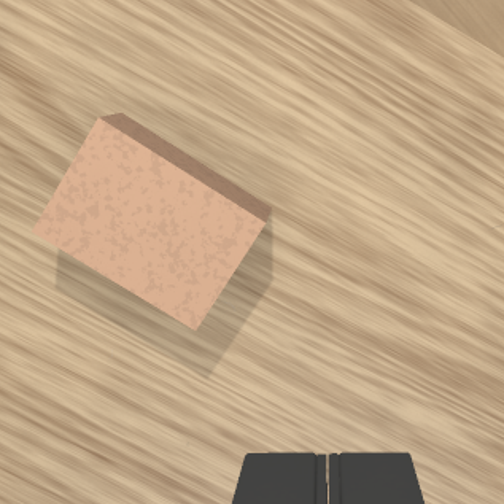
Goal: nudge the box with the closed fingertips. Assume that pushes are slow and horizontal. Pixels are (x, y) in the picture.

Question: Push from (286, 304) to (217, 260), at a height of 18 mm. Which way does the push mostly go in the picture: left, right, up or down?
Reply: left

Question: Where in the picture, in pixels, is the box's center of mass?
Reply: (157, 219)

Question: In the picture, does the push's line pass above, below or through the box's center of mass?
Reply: Through it

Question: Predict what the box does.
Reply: It slides along with almost no turn.
